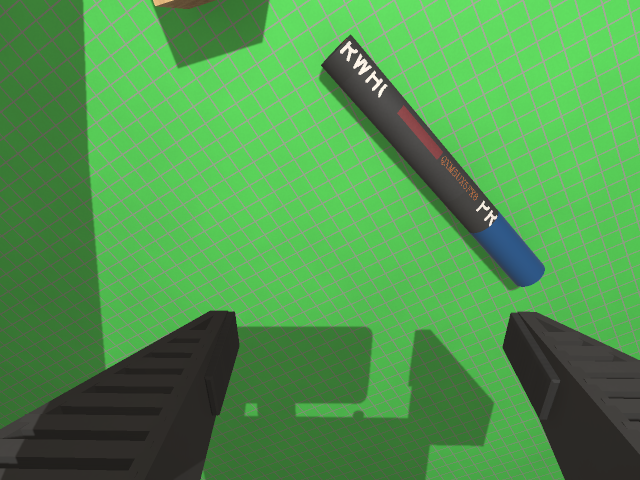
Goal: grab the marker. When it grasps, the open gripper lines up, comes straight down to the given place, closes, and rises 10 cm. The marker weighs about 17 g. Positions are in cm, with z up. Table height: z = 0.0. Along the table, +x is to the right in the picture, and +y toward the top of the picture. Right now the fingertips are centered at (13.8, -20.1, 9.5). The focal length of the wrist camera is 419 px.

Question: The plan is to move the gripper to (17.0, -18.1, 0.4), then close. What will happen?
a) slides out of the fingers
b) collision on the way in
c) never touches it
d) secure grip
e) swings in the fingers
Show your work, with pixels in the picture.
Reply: Open fingertips: (347, 163) and (514, 161)
Their height above the table: 0.4 cm
Way in: clear.
The fingers overlap it by 1.2 cm from their tips.
Width at the pads: 3.2 cm
Once gripped, the pads press on it head-on.
Weight: about 17 g
Center of mass: (443, 175), 0.7 cm horizontally from the middle of where it's gripped
The pads can hold that.
Answer: d
